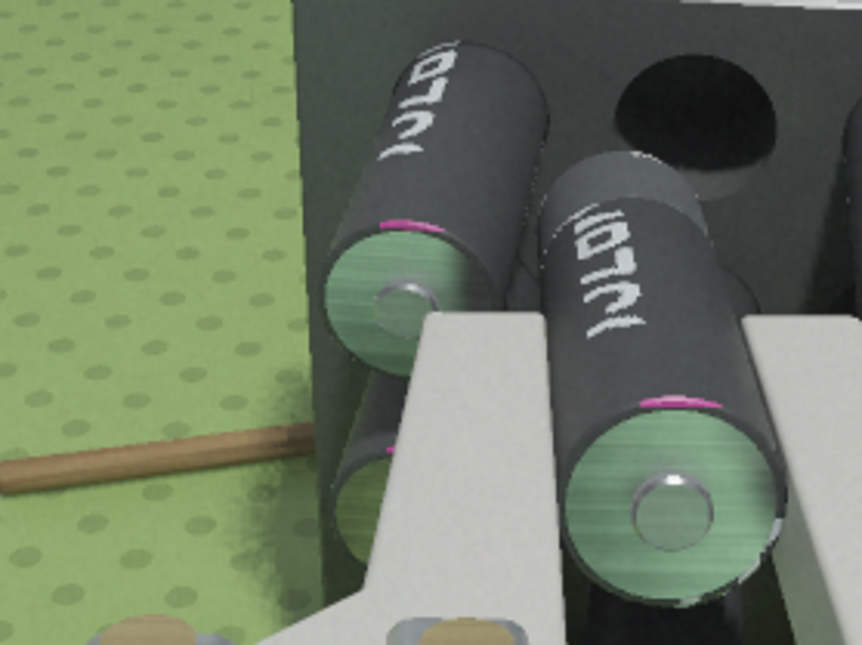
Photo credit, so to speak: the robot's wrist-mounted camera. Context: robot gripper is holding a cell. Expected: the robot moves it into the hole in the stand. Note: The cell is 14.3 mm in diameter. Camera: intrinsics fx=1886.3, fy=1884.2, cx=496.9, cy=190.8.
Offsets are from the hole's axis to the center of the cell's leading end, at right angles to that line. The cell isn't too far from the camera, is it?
Yes, it is.

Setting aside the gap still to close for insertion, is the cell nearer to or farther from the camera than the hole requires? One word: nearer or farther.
farther

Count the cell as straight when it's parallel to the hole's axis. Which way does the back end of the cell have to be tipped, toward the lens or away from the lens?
Away from the lens

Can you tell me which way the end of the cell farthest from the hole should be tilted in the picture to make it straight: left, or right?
Left

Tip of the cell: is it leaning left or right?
Left.

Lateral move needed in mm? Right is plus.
5.6 mm

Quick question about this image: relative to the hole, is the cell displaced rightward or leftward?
It's displaced leftward.

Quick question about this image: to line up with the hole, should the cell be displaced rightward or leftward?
It should be displaced rightward.
